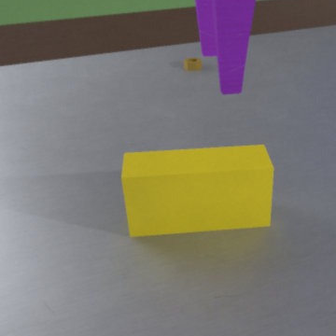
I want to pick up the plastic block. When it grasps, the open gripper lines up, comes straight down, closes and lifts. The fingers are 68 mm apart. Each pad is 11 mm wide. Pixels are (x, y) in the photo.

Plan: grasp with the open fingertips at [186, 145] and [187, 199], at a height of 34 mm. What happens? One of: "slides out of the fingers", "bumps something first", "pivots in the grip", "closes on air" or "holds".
holds
